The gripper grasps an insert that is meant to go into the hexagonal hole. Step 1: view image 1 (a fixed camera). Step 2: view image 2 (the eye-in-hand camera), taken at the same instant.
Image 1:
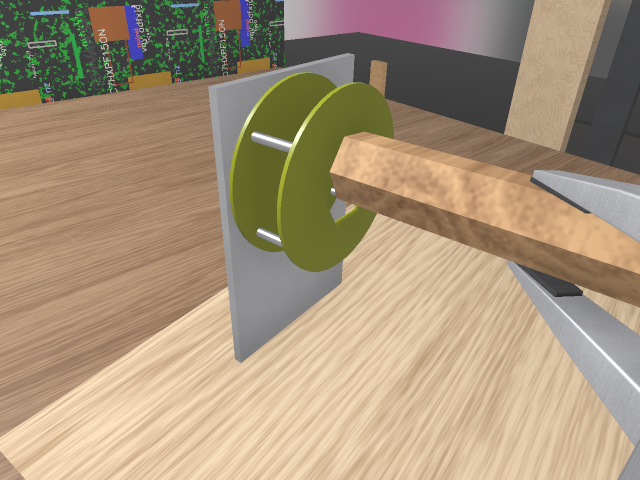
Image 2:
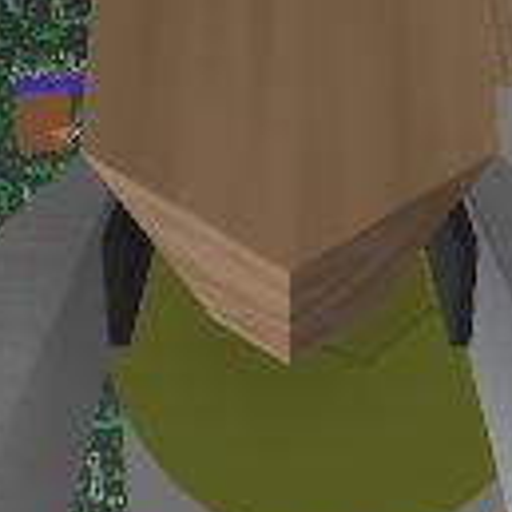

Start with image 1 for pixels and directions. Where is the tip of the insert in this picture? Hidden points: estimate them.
(350, 165)
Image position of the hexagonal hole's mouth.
(348, 189)
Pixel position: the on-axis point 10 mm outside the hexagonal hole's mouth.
(364, 194)
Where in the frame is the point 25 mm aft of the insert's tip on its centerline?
(392, 178)
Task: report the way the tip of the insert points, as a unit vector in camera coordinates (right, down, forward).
[-0.79, -0.34, 0.51]
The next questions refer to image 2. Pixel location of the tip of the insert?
(289, 275)
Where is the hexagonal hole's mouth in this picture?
(351, 270)
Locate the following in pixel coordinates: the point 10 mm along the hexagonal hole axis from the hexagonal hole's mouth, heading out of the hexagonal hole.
(354, 264)
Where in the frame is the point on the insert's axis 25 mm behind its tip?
(289, 258)
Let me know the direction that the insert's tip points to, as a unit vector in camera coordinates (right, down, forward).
[0.00, 0.35, 0.94]
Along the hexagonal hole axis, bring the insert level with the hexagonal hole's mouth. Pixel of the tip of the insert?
(289, 275)
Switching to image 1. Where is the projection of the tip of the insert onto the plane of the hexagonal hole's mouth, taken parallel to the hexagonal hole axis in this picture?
(350, 165)
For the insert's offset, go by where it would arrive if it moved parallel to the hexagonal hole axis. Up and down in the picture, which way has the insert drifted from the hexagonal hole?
Up
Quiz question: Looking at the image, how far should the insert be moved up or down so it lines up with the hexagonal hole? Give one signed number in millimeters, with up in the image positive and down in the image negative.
-12.5 mm
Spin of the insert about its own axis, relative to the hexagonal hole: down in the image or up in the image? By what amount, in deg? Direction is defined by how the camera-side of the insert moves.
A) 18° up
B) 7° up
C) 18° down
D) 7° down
B
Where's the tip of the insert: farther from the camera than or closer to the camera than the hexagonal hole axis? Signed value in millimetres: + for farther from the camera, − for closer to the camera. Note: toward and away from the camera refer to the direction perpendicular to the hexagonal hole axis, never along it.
-6.0
